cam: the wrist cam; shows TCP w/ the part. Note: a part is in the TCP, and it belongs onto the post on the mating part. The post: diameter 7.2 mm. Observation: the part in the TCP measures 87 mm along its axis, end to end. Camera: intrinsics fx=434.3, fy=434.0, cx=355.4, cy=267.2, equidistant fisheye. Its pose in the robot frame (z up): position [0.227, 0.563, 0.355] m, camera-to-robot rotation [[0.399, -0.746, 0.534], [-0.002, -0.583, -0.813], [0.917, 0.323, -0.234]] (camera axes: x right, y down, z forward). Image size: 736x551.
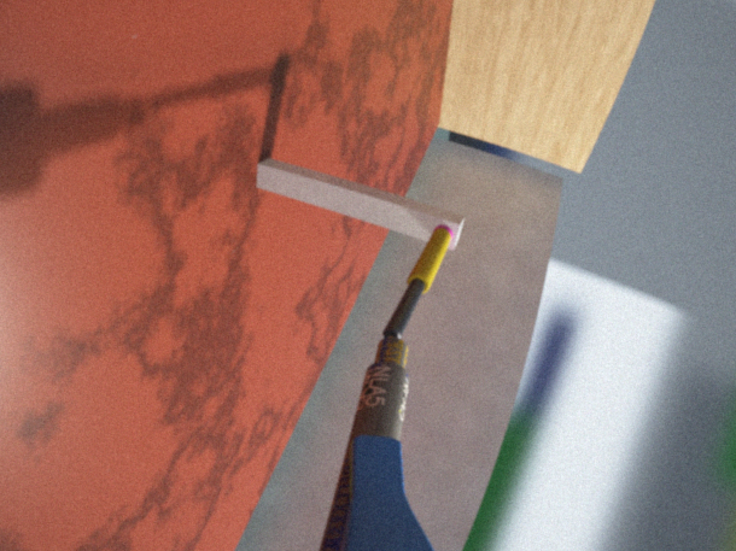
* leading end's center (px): (393, 347)
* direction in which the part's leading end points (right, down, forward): [0.19, -0.54, 0.82]
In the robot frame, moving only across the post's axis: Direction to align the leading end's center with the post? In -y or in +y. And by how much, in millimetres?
3 mm +y
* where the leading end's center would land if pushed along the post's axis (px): (394, 344)
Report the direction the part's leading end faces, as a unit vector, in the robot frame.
[0.92, -0.35, -0.19]
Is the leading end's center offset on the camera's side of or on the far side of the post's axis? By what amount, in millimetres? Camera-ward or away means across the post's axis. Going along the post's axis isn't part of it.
3 mm to the far side
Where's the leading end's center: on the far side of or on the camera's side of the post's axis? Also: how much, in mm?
3 mm to the far side
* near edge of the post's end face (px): (393, 331)
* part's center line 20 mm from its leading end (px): (385, 386)
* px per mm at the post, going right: 2.6
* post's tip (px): (391, 336)
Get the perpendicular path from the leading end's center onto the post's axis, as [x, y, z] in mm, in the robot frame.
[1.2, 3.0, -2.1]
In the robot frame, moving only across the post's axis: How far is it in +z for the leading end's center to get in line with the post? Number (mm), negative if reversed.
-2
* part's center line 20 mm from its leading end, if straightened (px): (375, 382)
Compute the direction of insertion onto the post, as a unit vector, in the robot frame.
[0.92, -0.38, 0.00]
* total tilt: 11°
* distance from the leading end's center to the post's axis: 4 mm
